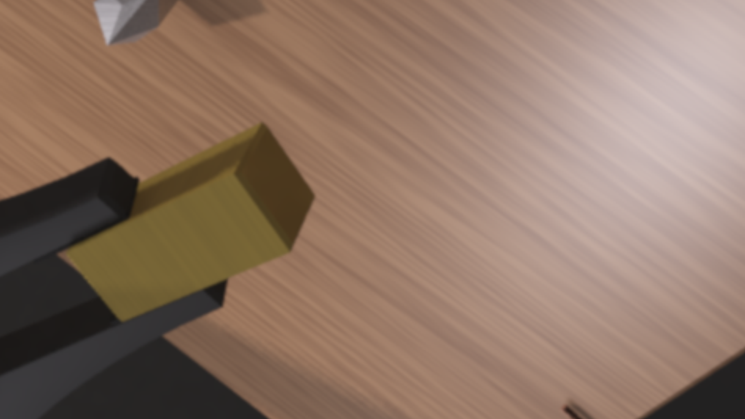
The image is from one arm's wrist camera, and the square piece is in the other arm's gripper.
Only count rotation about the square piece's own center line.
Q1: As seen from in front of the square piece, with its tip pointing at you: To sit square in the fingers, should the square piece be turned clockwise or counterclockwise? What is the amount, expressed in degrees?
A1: counterclockwise, 15°
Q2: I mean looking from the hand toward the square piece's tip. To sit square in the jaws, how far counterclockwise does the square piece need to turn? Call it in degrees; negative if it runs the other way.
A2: -15
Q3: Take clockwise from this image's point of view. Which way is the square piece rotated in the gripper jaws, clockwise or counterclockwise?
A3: clockwise
